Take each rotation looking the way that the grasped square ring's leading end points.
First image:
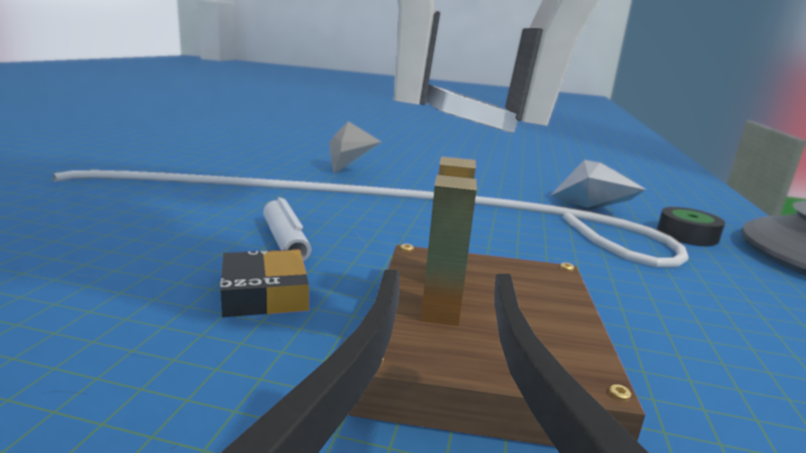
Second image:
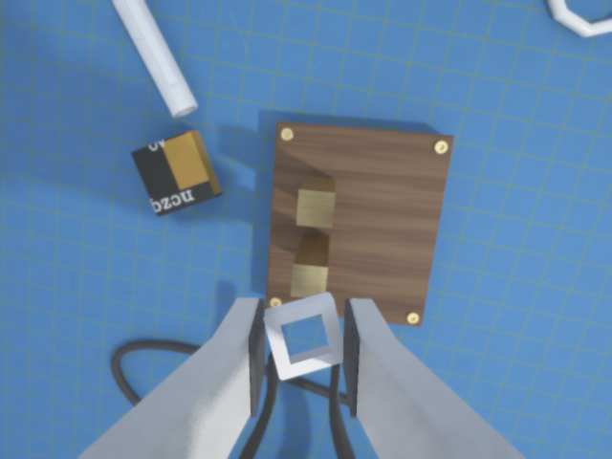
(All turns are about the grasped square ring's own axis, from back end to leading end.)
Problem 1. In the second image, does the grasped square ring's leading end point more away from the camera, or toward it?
Away
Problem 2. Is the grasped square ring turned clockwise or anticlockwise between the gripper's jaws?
Anticlockwise
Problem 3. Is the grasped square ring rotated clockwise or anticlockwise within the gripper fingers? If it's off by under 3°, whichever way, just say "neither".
Anticlockwise
